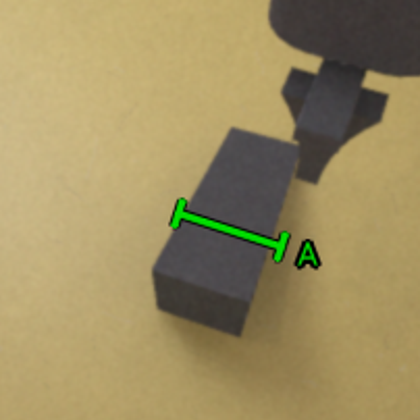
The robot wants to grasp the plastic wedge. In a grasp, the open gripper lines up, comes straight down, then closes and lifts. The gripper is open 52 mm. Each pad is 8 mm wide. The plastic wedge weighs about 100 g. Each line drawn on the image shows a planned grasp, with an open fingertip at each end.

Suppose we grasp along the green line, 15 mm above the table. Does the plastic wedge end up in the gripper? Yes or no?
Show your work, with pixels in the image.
Open fingertips: [178, 213] and [281, 246]
Way in: clear.
The fingers overlap it by 15 mm from their tips.
Width at the pads: 41 mm
Once gripped, the pads press on it head-on.
Weight: about 100 g
Center of mass: [227, 235], 3 mm horizontally from the middle of where it's gripped
The pads can hold that.
Answer: Yes
